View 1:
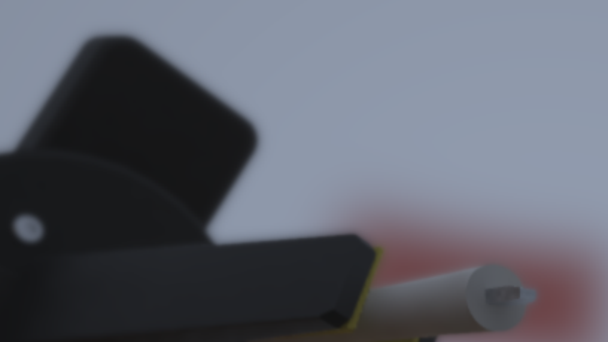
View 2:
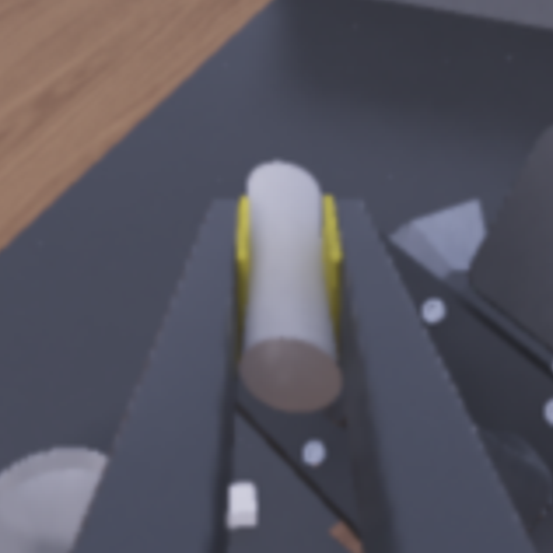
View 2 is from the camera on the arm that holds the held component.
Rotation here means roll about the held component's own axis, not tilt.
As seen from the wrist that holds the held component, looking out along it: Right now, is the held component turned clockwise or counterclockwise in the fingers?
Clockwise
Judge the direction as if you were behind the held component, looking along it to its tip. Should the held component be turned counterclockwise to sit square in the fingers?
Yes
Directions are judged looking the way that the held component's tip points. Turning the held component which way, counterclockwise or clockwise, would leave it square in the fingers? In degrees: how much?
Counterclockwise, 25°
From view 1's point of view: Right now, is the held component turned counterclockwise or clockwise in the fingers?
Counterclockwise
